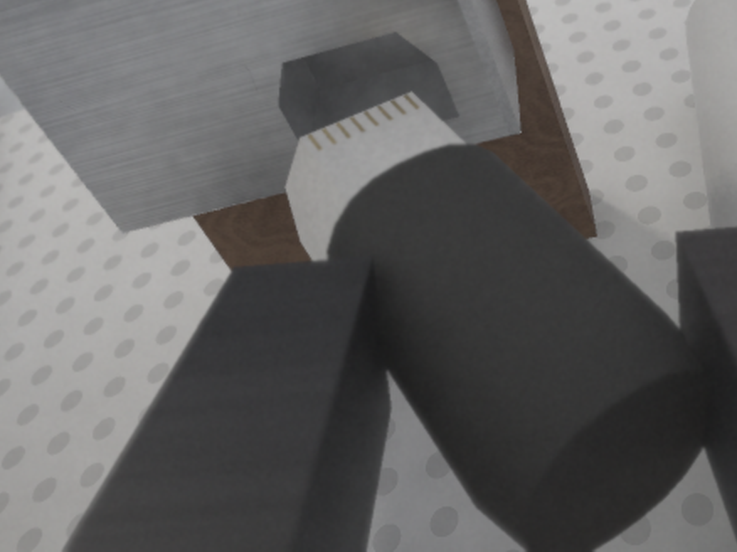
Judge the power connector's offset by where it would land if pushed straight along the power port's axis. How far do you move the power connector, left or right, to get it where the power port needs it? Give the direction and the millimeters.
2 mm left
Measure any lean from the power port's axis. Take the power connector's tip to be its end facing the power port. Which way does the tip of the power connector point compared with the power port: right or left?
Left
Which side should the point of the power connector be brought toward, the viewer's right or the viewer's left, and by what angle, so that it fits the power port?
The viewer's right, 28°
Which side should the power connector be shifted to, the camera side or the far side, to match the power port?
The camera side, 4 mm.
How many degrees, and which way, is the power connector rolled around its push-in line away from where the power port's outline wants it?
12° clockwise.
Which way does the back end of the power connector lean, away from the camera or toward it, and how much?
Toward the camera, 13 degrees.
